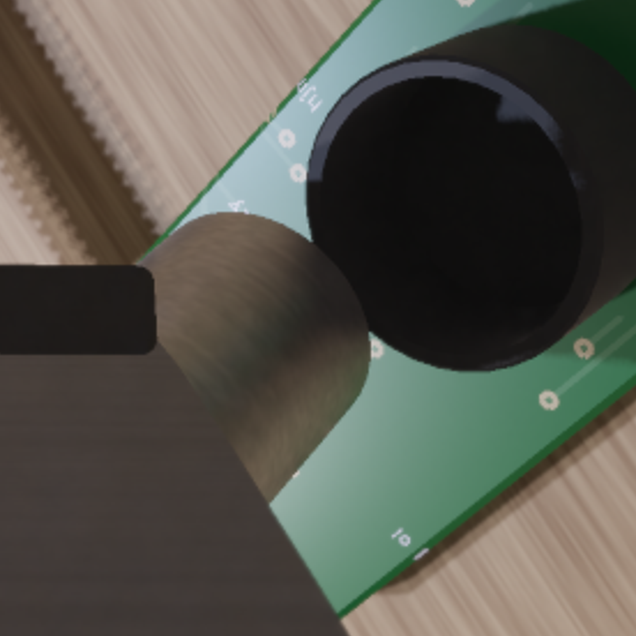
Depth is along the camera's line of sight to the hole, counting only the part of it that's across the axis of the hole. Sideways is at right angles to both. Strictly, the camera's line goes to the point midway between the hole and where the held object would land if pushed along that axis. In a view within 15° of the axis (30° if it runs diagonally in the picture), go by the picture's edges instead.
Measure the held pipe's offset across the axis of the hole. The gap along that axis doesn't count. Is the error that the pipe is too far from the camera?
Yes

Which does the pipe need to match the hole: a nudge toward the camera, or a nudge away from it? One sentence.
It needs a nudge toward the camera.

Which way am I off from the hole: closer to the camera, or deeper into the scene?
Deeper into the scene.

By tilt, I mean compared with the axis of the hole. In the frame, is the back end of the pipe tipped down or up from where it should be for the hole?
down

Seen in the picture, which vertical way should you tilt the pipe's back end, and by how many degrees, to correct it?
Up, 10°
